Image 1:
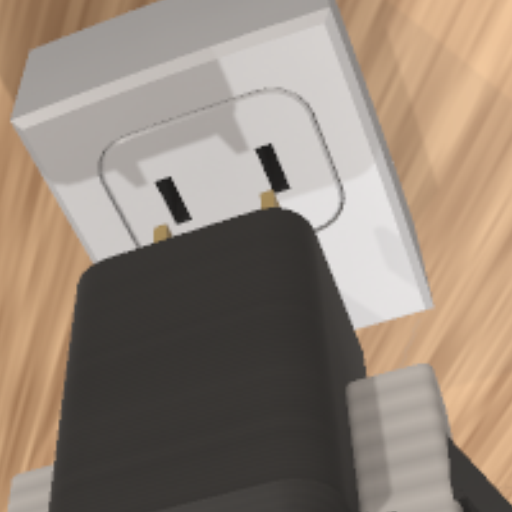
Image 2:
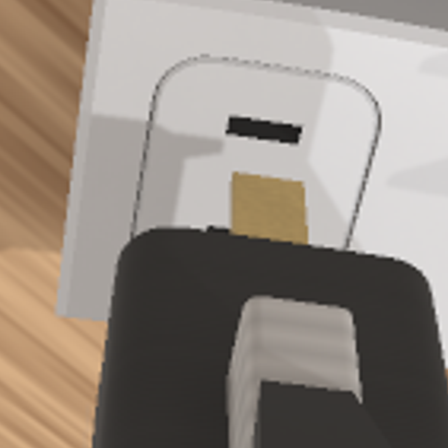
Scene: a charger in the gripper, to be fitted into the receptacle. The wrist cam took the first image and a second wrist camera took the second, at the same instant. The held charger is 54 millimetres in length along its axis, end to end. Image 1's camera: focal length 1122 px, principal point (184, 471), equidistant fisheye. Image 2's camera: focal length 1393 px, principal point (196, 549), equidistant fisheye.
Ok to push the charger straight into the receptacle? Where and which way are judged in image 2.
Yes. It's lined up and straight, so guide it straight in.
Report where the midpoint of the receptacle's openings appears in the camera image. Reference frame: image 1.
(222, 184)
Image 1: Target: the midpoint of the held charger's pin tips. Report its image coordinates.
(222, 227)
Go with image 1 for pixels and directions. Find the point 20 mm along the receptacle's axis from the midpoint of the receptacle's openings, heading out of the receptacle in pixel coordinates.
(225, 288)
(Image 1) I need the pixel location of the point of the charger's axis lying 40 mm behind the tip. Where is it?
(228, 494)
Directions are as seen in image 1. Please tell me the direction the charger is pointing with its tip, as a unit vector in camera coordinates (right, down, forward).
[0.01, -0.74, 0.67]
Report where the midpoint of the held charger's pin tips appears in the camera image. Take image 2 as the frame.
(253, 238)
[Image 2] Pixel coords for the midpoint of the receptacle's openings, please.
(251, 185)
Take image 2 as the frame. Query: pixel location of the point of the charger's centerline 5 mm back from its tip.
(254, 271)
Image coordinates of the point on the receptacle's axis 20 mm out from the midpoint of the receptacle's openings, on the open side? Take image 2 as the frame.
(255, 313)
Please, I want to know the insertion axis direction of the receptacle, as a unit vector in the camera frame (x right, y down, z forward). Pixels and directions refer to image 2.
[0.01, -0.74, 0.67]
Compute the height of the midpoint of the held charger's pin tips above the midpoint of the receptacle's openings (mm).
9 mm
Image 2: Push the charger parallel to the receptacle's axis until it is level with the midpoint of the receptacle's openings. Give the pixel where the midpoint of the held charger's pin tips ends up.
(252, 186)
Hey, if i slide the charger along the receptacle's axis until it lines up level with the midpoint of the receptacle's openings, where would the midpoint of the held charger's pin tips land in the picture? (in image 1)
(222, 185)
